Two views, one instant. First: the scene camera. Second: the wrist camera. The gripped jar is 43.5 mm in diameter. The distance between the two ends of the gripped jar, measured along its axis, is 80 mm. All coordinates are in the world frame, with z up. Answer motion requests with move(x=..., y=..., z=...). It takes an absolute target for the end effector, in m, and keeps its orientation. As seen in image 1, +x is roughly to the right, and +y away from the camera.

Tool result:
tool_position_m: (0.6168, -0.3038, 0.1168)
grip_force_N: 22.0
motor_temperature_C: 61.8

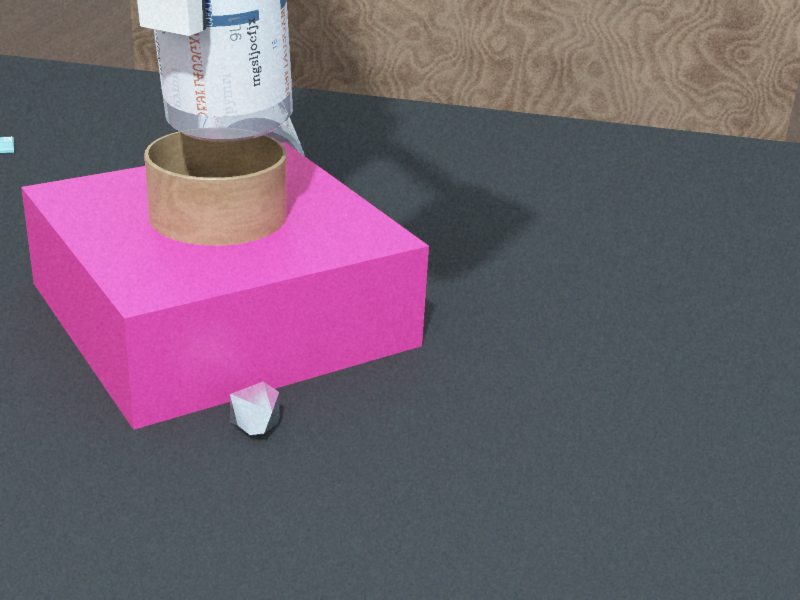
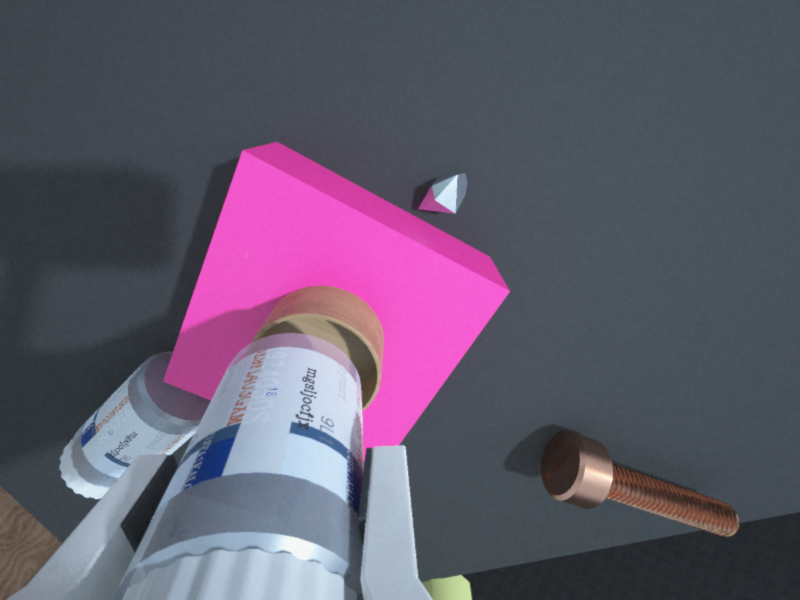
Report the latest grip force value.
22.0 N
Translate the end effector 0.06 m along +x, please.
move(x=0.6768, y=-0.3038, z=0.1168)
